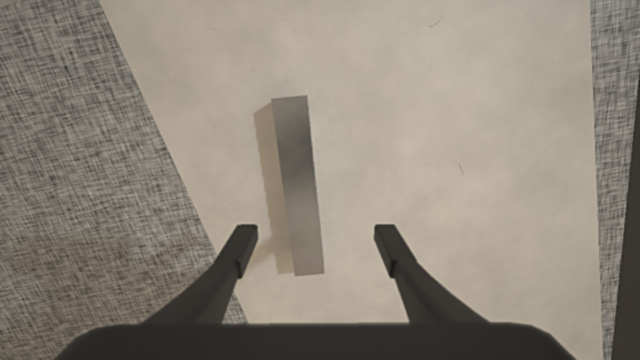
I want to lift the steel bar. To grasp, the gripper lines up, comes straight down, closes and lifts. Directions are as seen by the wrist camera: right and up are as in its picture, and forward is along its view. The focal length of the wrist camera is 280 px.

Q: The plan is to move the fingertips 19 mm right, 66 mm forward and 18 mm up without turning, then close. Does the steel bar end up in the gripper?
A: No
